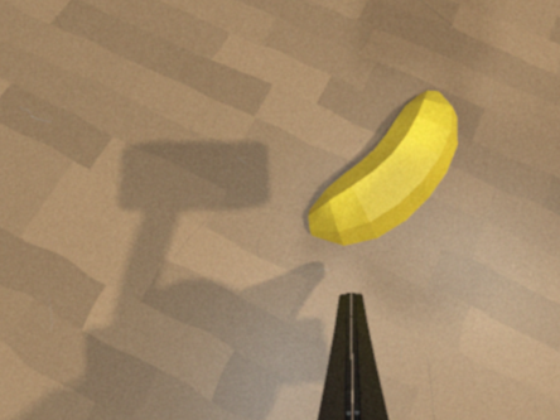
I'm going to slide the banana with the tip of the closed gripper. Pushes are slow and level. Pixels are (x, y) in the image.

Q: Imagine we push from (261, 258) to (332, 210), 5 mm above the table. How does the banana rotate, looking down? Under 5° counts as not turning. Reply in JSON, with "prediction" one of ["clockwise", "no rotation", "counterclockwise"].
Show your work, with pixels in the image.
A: In the image, it goes mostly right.
The center of mass is at (395, 168).
The push's line passes through the center of mass.
Pushing right, through the center of mass, slides it with almost no turn.
Answer: {"prediction": "no rotation"}
